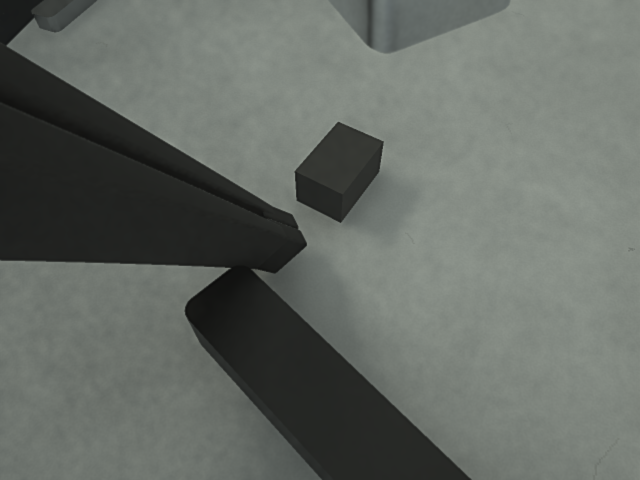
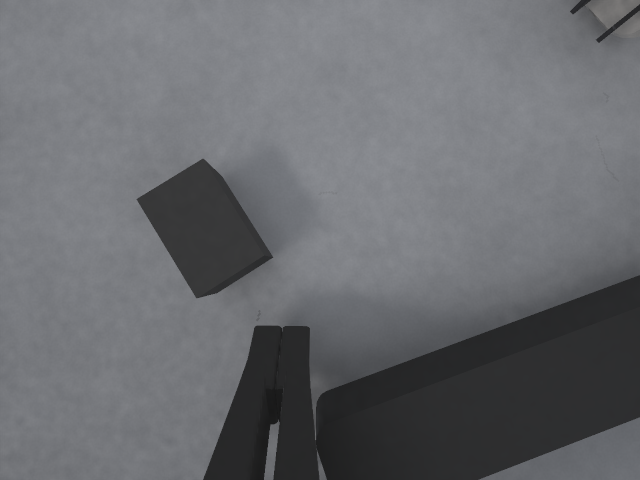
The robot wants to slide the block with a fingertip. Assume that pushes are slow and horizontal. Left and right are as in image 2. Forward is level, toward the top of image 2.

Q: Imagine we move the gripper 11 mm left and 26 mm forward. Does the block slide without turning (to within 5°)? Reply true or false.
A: false

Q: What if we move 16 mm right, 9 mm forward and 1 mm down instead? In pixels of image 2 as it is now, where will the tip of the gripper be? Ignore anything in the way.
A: [334, 314]

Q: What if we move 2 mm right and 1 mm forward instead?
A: [291, 341]

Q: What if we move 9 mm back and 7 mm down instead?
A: [285, 367]

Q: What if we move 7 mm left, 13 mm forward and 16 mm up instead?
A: [249, 308]
